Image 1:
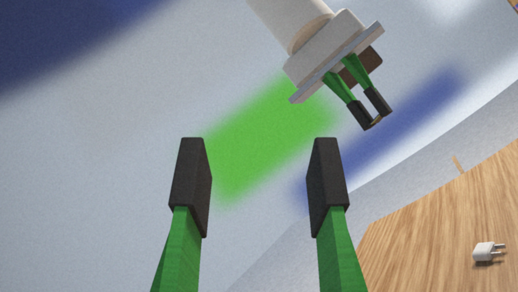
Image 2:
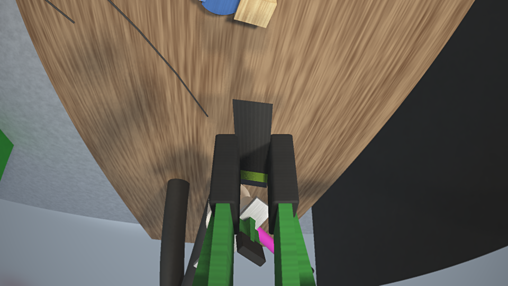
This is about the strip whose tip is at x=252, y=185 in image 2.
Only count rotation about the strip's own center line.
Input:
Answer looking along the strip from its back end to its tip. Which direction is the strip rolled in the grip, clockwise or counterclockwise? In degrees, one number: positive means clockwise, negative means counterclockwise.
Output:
10
